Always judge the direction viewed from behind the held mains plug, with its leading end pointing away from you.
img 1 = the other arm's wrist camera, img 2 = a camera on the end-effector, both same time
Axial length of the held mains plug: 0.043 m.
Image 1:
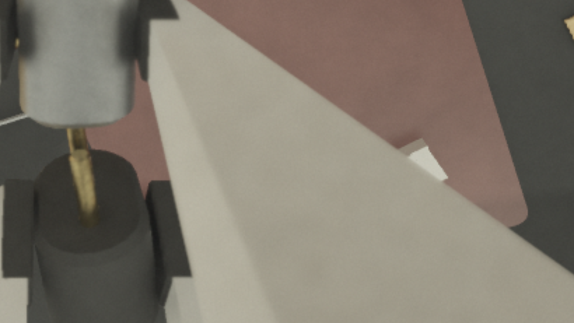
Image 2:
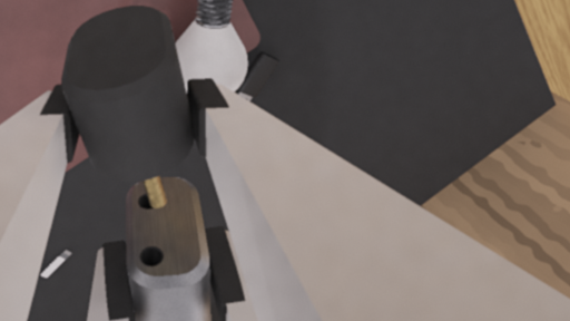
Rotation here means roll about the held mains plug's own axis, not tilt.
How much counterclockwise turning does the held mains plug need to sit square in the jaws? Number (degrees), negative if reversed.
0

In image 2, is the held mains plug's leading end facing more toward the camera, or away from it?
away
